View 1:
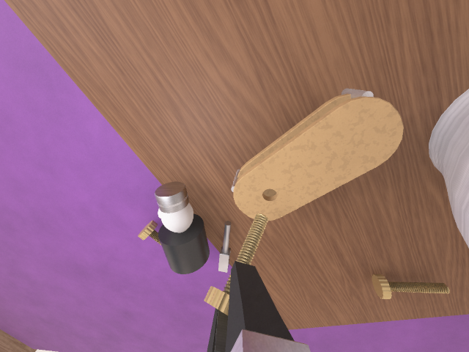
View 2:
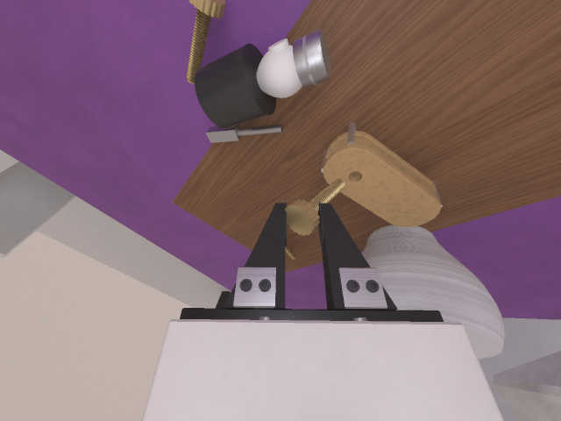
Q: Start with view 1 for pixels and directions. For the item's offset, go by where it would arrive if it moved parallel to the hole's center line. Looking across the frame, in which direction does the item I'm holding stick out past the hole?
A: To the left.

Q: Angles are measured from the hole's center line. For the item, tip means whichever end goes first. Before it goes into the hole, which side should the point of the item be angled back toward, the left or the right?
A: It should be angled back toward the left.

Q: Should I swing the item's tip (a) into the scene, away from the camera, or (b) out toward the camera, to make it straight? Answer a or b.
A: a

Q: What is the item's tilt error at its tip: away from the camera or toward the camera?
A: The tip is off by 20.2° toward the camera.

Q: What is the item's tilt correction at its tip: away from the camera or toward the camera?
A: The tip needs 20.2° away from the camera.

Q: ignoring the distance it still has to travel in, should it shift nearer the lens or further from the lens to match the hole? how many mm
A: nearer the lens, 8.9 mm

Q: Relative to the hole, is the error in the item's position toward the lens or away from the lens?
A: Away from the lens
